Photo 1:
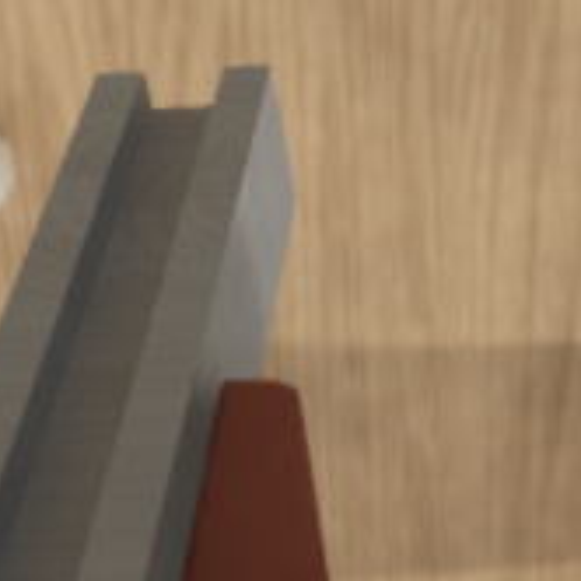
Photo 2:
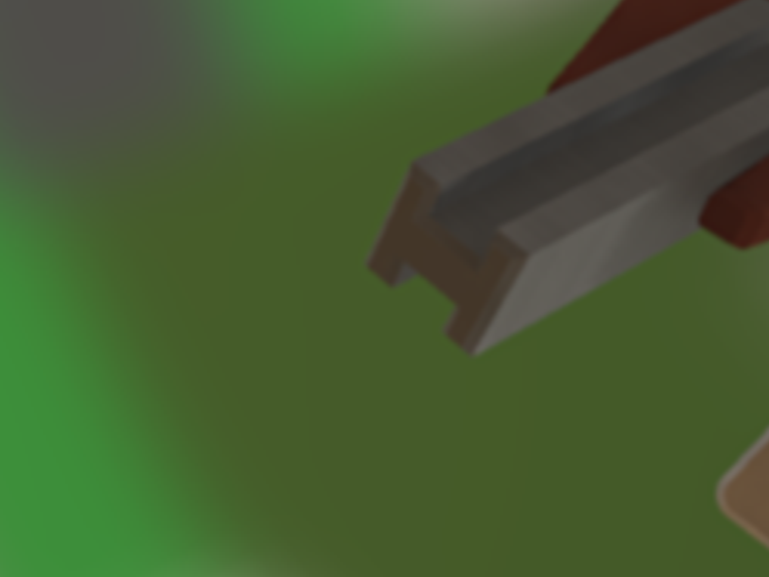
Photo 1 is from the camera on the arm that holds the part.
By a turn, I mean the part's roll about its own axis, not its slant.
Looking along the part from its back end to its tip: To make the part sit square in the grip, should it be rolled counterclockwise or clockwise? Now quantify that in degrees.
3° clockwise
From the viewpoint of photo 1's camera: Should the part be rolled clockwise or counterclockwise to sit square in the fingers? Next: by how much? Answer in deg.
3° clockwise
